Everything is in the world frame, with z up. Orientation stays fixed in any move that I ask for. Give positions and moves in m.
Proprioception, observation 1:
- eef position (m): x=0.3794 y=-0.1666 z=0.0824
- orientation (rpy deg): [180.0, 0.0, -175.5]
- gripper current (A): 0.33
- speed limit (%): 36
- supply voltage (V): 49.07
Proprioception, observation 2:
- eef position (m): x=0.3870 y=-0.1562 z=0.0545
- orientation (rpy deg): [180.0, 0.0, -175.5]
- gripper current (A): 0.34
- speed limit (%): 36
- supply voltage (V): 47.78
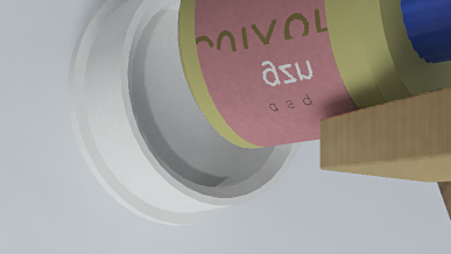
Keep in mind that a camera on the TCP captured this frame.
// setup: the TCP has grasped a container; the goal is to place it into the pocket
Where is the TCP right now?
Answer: x=0.3870 y=-0.1562 z=0.0545
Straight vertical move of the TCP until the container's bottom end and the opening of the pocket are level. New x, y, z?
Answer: x=0.3870 y=-0.1562 z=0.0394
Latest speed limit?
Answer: 36%
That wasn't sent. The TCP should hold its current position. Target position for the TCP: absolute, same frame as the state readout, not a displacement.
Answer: x=0.3870 y=-0.1562 z=0.0545
